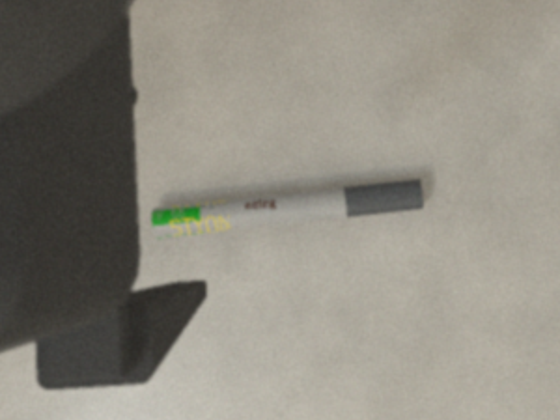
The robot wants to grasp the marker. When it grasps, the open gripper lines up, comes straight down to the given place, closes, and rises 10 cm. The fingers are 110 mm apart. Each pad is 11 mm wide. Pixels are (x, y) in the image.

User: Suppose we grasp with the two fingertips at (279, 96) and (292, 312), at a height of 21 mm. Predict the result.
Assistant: The fingers miss it, and close on air.
